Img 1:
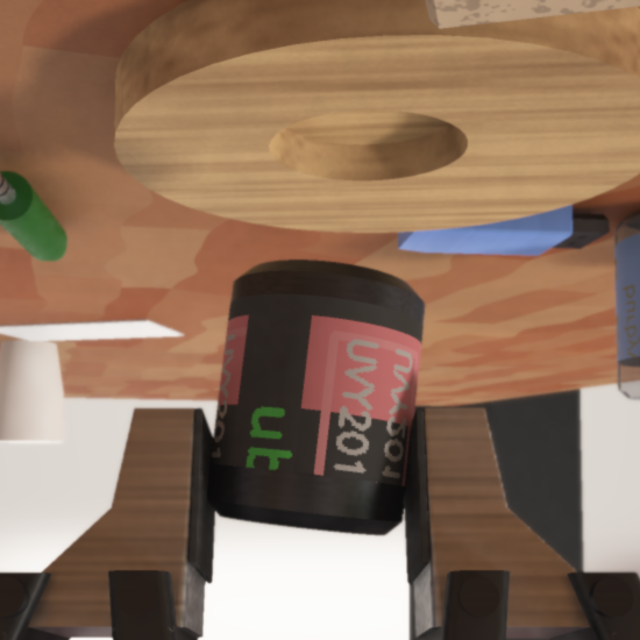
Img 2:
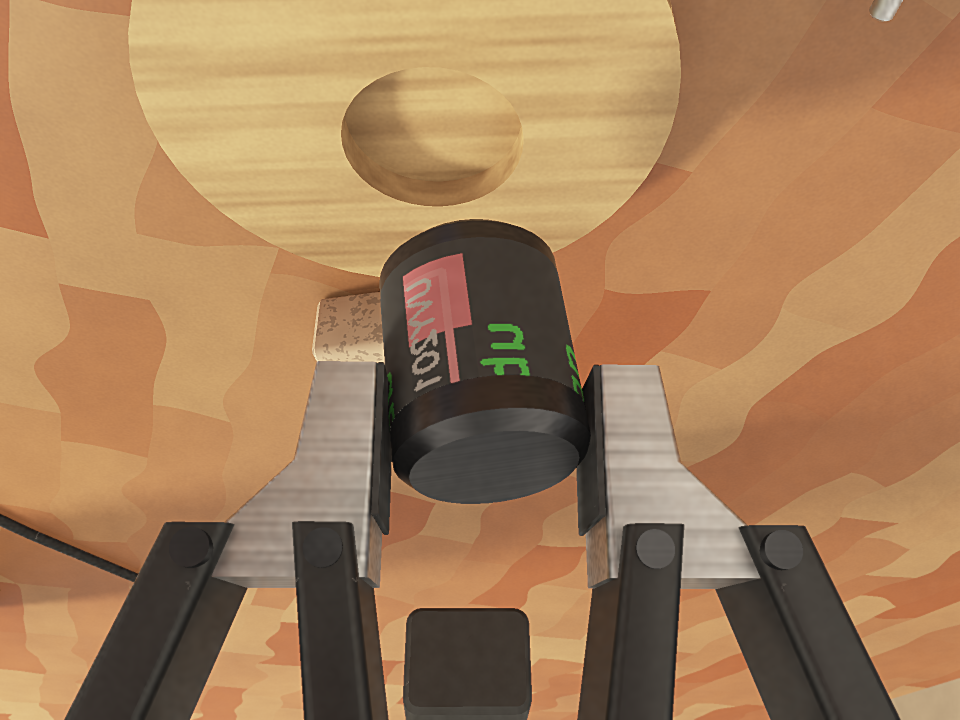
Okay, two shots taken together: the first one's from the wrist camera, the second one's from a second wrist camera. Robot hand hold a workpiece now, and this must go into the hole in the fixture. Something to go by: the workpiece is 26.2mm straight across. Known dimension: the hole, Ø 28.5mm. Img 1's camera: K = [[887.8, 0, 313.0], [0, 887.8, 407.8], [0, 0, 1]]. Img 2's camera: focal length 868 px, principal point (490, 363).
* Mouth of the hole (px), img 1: (367, 149)
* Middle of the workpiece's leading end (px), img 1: (330, 282)
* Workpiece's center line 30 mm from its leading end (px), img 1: (304, 503)
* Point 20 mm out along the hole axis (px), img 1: (368, 286)
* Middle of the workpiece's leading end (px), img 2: (466, 268)
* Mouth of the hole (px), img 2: (432, 142)
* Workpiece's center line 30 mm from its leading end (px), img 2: (491, 449)
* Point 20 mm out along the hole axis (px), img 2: (429, 239)
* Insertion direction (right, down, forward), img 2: [-0.01, -0.84, 0.55]
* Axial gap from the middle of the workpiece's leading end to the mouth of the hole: 20.6 mm
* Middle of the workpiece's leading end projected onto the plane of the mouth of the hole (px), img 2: (467, 169)
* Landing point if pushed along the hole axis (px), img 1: (330, 134)

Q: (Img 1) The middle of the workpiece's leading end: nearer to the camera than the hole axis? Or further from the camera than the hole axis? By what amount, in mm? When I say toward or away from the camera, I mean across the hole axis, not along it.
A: Nearer, 5.8 mm

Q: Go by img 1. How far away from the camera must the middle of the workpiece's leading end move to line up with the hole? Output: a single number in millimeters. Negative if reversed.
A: 5.8

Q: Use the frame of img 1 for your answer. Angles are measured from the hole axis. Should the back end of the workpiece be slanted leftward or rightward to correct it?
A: It should be slanted rightward.

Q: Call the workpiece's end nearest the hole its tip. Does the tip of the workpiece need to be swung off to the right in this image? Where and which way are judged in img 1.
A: No.

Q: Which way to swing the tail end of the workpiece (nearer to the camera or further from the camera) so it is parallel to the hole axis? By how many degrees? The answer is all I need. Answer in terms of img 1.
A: Further, 2.3°

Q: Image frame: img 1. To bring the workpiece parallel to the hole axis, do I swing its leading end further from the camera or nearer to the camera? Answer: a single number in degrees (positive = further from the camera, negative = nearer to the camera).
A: -2.3

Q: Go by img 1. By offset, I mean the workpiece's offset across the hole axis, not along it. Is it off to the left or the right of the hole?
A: left

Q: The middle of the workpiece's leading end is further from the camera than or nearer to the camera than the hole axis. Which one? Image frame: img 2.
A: Further

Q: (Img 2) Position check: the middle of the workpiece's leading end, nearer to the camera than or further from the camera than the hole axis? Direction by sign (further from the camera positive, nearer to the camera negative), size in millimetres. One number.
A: 5.5
